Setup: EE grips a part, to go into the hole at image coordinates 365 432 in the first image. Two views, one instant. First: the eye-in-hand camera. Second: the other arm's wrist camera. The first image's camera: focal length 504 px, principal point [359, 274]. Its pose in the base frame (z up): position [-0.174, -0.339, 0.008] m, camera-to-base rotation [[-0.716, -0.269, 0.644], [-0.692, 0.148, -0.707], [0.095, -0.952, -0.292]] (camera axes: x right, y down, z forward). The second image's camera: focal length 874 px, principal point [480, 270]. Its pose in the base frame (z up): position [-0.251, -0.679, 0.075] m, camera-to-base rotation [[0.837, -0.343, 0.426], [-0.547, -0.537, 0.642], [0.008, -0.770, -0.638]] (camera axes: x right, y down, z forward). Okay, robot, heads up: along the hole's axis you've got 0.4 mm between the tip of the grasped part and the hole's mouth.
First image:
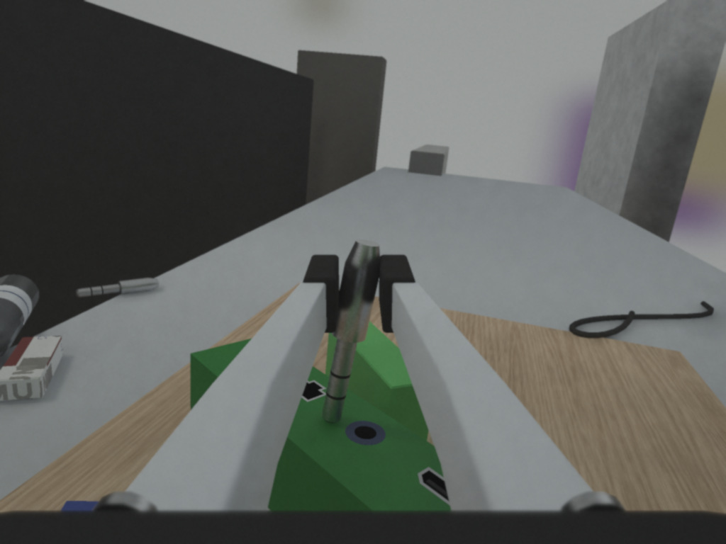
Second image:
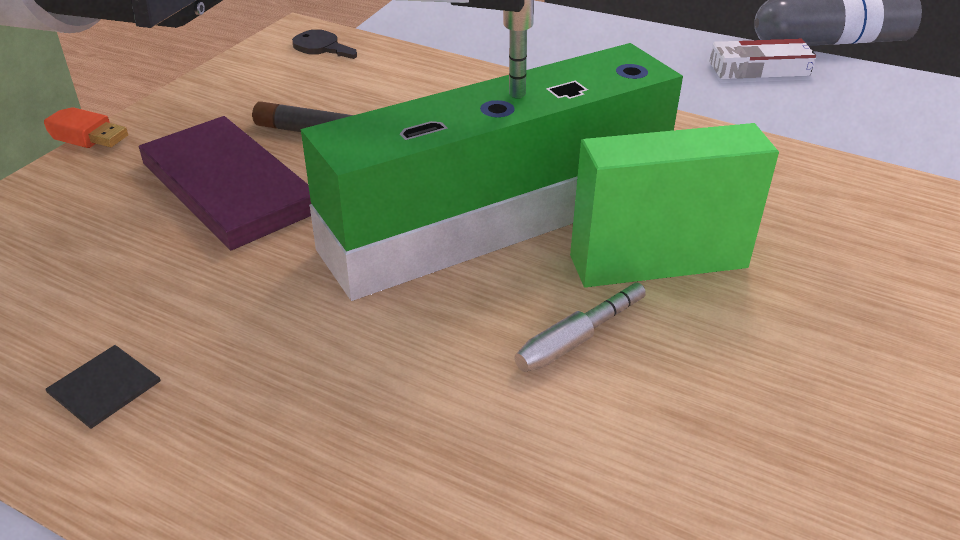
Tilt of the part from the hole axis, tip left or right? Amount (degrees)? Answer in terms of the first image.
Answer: left, 5.8°
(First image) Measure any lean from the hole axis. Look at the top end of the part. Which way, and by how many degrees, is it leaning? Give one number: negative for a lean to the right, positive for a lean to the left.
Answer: -5.8°
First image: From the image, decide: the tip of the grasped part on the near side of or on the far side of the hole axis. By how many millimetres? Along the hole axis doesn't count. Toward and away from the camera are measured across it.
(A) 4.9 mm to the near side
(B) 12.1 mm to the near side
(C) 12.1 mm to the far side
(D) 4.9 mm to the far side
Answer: D
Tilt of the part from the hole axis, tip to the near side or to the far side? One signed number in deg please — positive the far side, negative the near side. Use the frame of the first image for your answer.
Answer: 0.1
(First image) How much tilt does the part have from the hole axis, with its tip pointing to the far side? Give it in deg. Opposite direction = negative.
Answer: 0.1
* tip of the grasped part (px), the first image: [330, 418]
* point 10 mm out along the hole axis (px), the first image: [368, 404]
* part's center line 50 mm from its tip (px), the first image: [361, 272]
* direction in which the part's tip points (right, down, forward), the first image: [-0.20, 0.94, 0.29]
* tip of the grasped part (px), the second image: [517, 95]
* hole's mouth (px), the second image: [497, 108]
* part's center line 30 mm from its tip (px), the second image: [518, 23]
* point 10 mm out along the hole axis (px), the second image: [497, 84]
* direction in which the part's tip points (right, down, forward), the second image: [0.02, 0.70, 0.71]
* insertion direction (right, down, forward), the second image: [-0.01, 0.77, 0.64]
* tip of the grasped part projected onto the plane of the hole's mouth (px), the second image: [517, 96]
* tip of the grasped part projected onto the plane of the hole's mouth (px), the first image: [330, 419]
